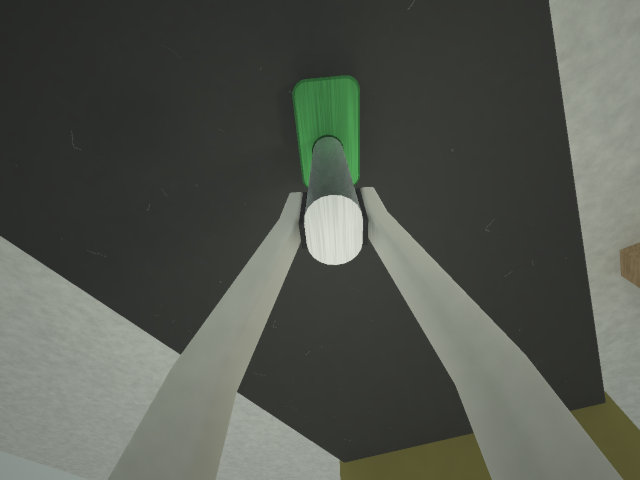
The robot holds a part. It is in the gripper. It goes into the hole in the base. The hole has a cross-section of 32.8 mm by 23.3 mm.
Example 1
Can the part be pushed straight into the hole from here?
Yes. It's lined up and straight, so guide it straight in.

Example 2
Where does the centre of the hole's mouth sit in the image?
(328, 157)

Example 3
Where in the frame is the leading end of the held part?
(328, 159)

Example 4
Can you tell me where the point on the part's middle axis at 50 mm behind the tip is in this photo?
(330, 181)

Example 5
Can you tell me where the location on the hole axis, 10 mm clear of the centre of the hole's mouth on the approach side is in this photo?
(328, 161)

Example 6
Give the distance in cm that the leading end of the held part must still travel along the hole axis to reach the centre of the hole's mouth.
Can't tell exactly when looking along the axis: roughly 0 to 1.4 cm. A look from the side would help.

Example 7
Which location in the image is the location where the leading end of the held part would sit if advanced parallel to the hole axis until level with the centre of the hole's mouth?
(328, 157)
